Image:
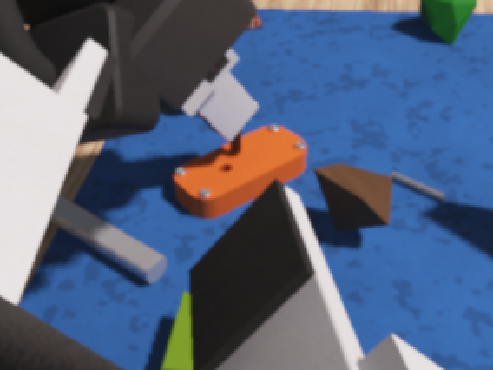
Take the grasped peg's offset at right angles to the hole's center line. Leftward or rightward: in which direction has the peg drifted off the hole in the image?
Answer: Rightward

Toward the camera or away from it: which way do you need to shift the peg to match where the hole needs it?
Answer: Toward
